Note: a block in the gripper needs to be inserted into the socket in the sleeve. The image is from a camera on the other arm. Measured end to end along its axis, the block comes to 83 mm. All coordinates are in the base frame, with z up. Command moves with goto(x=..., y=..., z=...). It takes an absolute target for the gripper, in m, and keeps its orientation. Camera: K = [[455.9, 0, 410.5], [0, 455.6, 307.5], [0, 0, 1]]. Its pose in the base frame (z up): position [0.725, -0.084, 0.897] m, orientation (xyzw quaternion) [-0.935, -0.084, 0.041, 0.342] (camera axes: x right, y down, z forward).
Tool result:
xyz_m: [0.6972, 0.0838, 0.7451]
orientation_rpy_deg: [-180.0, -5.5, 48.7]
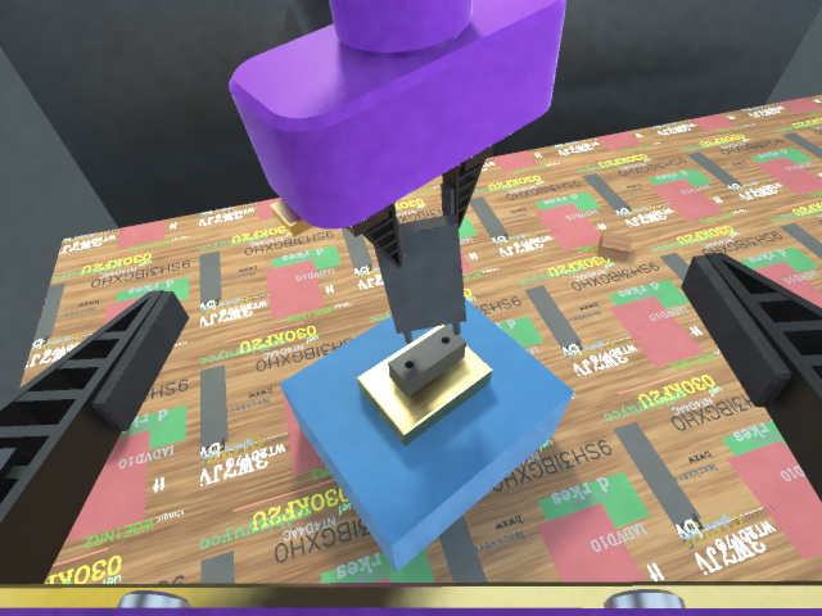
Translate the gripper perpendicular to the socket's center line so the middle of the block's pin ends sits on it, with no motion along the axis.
goto(x=0.6945, y=0.0805, z=0.7451)
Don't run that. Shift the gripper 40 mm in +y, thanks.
goto(x=0.6972, y=0.1238, z=0.7451)
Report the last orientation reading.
[-180.0, -5.5, 48.7]
